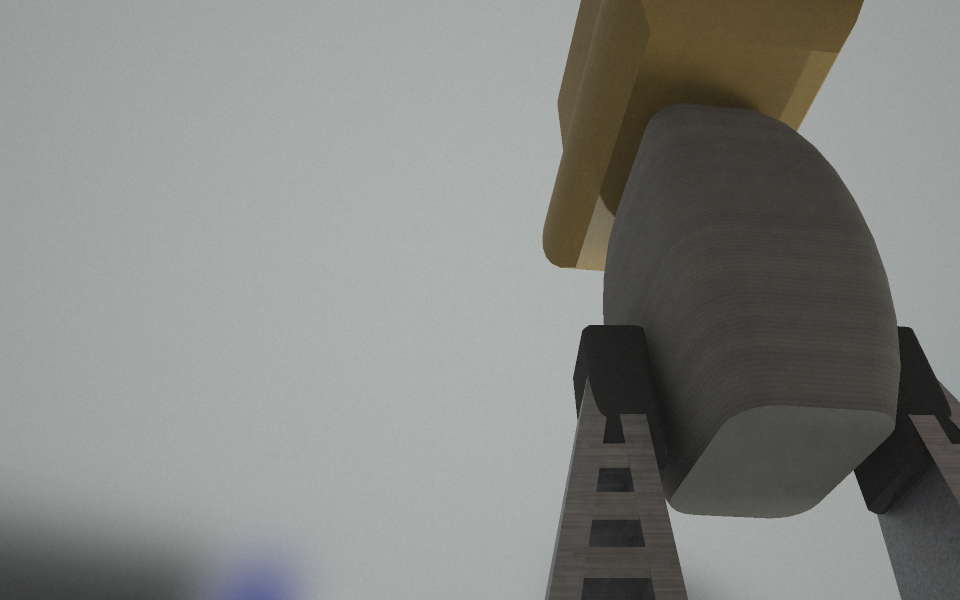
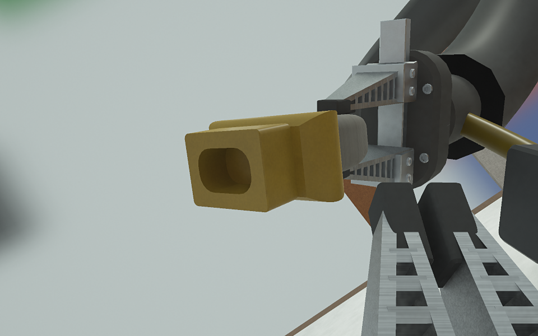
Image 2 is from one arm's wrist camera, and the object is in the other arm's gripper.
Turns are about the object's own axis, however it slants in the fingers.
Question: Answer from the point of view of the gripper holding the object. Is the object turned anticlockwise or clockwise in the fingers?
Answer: clockwise
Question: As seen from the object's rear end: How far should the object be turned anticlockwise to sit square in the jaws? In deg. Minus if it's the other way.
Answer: 6
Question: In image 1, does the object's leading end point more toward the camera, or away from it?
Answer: away
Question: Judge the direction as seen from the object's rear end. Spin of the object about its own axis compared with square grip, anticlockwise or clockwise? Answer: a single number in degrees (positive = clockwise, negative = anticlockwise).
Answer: 6
